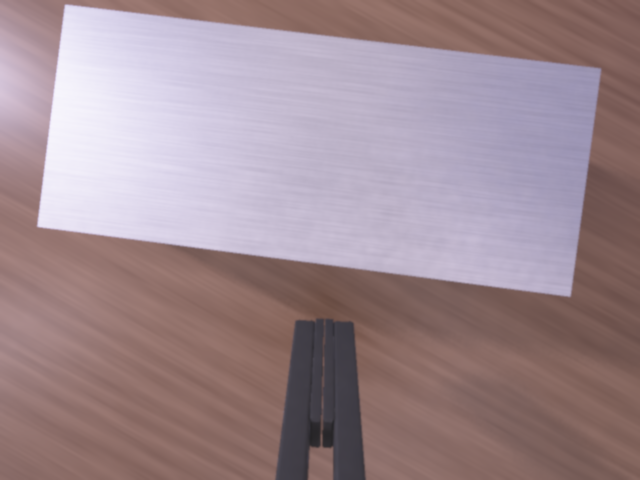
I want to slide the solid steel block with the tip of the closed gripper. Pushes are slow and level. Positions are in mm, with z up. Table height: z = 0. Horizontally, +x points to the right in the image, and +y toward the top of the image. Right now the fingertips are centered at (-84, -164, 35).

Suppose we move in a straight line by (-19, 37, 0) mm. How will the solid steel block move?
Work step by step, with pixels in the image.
The push goes from (324, 331) to (257, 200).
In the image, it goes mostly up.
The center of mass is at (317, 168). Projected to the push's height, it's at (316, 160).
The push's line passes left of the center of mass.
Pushing up, left of the center of mass, turns it clockwise.
Answer: It slides, and turns clockwise by about 15° (seen from above).
